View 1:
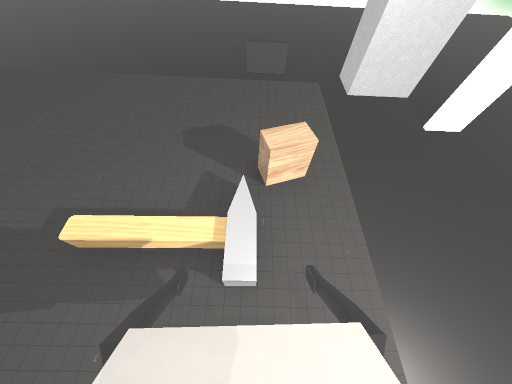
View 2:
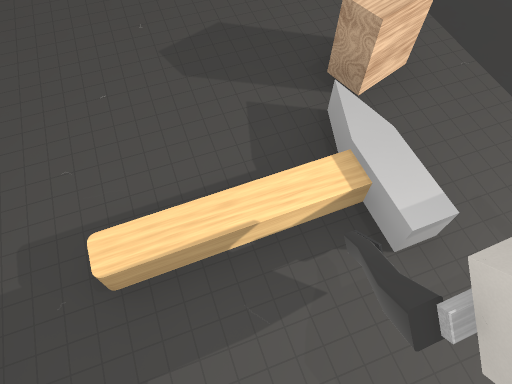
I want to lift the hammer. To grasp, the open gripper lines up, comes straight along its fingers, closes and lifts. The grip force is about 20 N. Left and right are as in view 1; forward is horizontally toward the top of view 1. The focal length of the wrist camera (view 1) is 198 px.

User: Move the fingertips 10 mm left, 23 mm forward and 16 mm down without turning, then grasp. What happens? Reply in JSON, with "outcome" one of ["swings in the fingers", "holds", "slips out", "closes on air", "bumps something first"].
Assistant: {"outcome": "holds"}

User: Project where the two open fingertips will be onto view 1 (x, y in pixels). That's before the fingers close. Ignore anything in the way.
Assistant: (185, 251) and (288, 250)

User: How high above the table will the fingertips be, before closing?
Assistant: 14 mm

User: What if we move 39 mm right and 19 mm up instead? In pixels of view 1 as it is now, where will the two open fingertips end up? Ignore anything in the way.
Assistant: (232, 267) and (359, 265)

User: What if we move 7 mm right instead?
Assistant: (196, 272) and (313, 270)

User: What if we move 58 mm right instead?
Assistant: (255, 272) and (370, 271)

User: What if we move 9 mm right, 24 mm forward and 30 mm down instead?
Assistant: (207, 254) and (303, 252)

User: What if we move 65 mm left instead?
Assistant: (111, 271) and (231, 270)

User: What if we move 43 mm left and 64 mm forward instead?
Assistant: (157, 206) and (256, 205)
